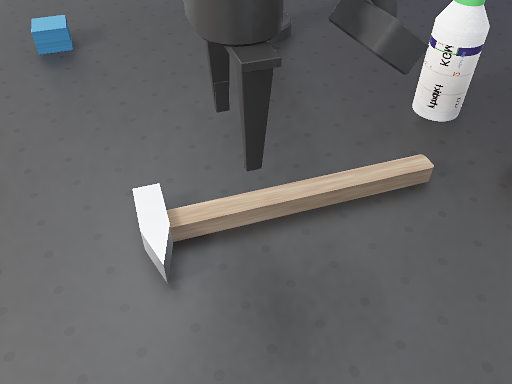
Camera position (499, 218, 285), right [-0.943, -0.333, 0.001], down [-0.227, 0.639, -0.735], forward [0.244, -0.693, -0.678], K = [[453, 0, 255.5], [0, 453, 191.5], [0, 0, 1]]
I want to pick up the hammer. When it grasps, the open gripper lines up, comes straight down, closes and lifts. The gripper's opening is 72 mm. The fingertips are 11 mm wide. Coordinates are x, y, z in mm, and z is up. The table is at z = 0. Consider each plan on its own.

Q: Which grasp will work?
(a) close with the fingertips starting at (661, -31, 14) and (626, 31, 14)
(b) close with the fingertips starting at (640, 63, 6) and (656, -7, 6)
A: (a)

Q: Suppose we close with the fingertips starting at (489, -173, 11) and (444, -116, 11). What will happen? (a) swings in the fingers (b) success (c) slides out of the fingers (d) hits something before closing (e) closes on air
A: a

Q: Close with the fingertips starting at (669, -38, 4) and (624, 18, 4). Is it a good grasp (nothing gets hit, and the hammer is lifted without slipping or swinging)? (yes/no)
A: yes

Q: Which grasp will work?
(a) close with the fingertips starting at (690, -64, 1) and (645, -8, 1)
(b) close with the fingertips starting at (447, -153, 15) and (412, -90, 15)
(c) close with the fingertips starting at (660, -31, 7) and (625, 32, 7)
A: (c)

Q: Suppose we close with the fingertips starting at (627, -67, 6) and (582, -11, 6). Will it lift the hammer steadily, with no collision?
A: Yes
